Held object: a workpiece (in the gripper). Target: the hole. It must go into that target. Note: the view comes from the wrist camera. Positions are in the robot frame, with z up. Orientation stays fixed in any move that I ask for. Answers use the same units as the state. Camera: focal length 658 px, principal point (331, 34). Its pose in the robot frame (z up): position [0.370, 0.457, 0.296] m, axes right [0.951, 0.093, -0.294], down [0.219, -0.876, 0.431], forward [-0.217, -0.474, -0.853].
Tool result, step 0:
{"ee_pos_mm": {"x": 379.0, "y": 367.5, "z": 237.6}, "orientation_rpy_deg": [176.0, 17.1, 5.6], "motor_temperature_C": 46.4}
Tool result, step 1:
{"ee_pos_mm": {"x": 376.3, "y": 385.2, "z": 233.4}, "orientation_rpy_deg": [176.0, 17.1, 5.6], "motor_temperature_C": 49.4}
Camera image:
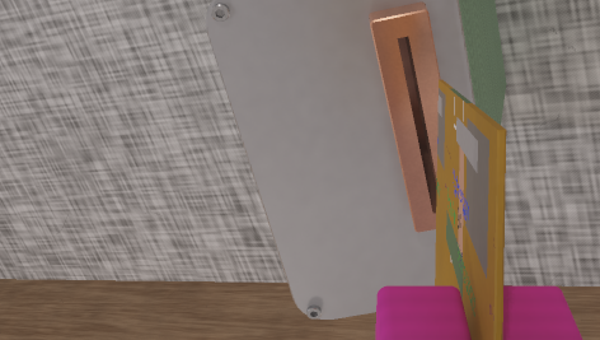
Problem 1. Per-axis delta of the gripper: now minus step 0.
{"x": -2.7, "y": 17.7, "z": -4.2}
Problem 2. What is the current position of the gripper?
{"x": 376.3, "y": 385.2, "z": 233.4}
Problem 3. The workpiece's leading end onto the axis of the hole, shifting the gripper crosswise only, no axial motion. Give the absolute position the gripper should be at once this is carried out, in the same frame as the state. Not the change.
{"x": 376.1, "y": 385.2, "z": 233.5}
